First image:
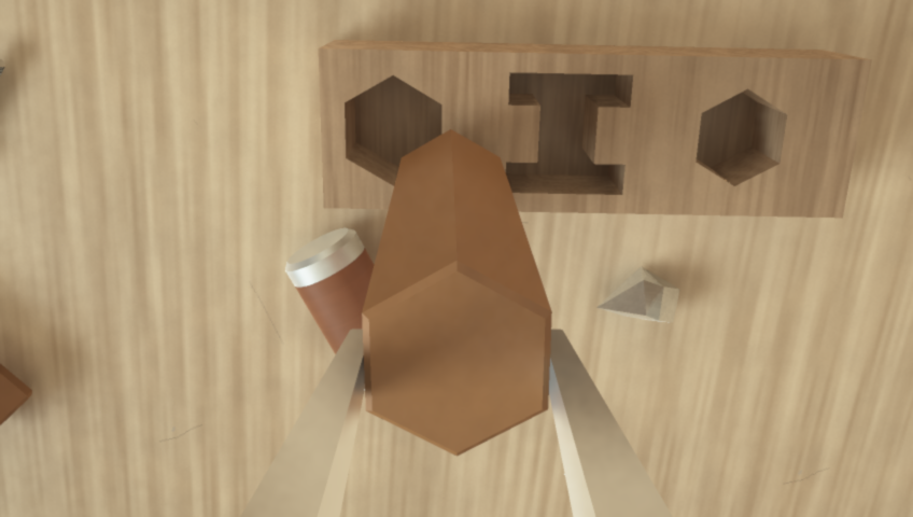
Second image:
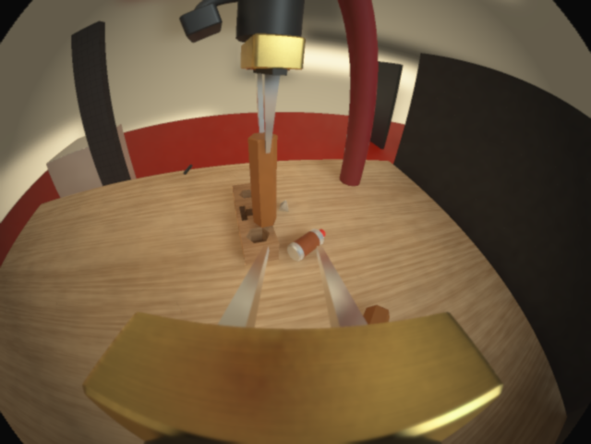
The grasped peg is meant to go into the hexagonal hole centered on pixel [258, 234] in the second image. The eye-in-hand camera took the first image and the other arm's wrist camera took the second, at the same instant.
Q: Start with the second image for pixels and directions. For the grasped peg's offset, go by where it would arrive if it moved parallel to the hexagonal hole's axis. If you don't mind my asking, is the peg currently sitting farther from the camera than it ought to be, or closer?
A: farther
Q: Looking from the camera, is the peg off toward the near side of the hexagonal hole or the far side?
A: Far side
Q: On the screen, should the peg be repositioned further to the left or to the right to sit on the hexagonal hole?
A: It should be repositioned further to the left.
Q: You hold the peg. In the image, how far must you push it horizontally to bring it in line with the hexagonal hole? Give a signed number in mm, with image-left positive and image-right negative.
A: +11.1 mm
